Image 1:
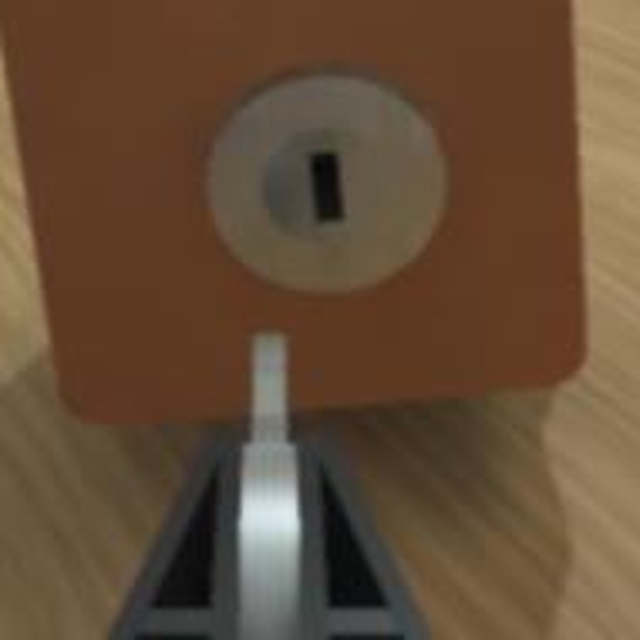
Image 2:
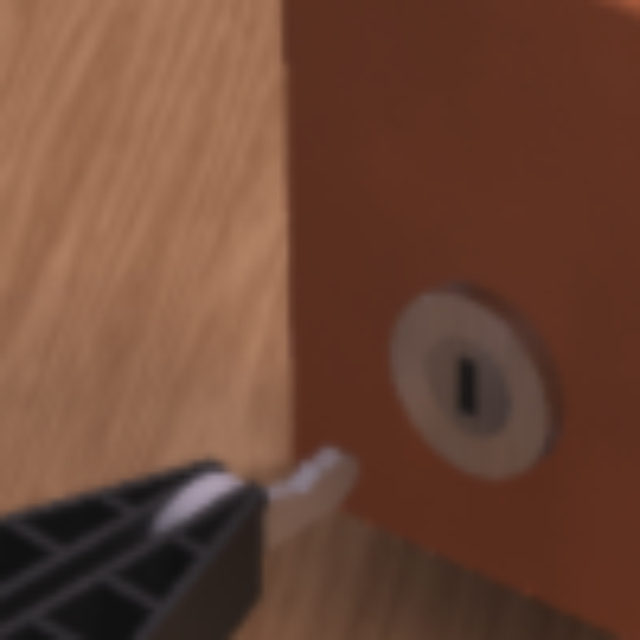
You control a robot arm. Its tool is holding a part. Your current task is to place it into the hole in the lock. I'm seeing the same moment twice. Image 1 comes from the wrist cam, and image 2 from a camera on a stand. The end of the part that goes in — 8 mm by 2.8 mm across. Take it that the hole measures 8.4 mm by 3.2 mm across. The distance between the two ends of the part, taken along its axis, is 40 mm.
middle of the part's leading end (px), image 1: (269, 345)
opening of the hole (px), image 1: (326, 187)
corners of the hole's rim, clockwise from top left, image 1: (308, 153), (338, 150), (345, 220), (315, 223)
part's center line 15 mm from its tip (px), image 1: (269, 465)
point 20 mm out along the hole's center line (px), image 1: (337, 304)
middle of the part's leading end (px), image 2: (350, 463)
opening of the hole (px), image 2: (468, 387)
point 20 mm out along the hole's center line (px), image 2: (370, 449)
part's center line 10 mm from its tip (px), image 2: (300, 495)
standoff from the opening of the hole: 15.7 mm
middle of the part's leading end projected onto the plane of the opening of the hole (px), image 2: (426, 415)
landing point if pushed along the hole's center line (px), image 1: (269, 250)

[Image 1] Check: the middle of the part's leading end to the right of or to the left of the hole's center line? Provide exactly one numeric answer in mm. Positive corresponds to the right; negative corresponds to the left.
-6.5

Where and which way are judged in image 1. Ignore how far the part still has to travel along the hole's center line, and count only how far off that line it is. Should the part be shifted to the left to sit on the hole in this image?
No

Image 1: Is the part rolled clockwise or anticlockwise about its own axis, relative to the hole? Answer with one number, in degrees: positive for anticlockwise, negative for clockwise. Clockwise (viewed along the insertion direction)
-6

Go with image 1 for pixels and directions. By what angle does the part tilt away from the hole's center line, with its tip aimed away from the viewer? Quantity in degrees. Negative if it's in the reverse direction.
0

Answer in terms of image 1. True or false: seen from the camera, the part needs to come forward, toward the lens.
True
